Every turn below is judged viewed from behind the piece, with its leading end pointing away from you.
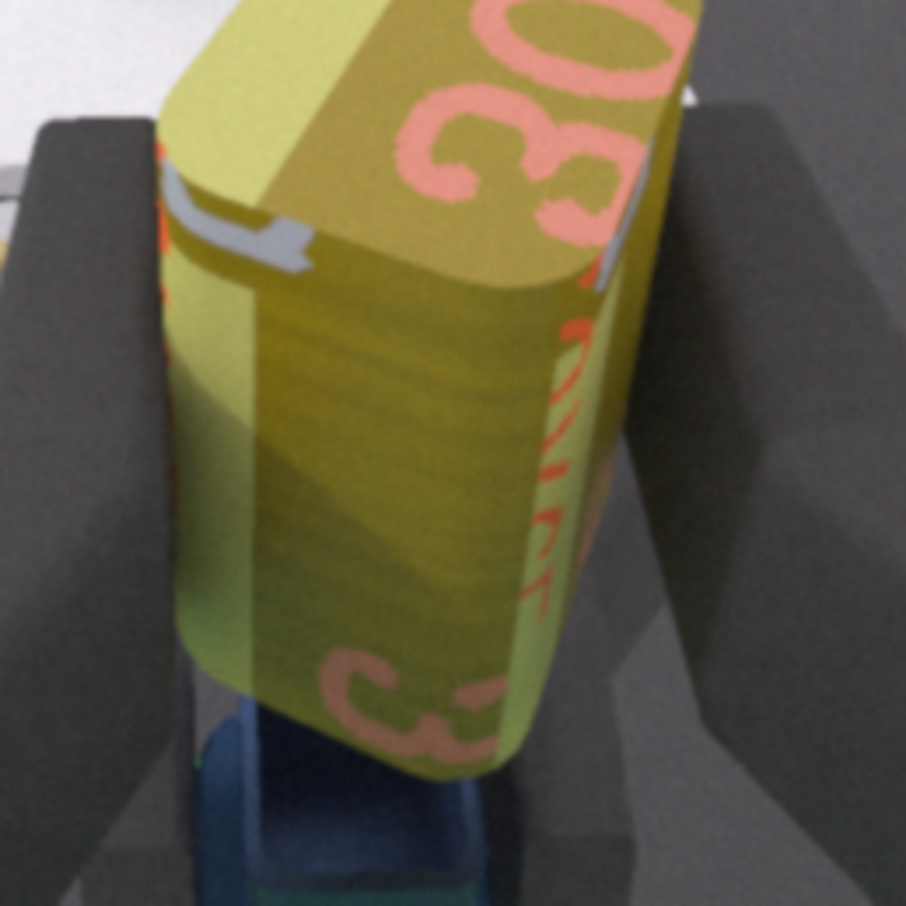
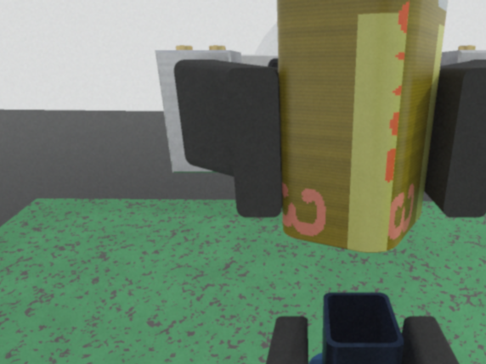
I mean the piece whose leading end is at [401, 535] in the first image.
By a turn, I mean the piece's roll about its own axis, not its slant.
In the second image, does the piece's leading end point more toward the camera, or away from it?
away
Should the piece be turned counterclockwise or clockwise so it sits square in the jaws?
counterclockwise
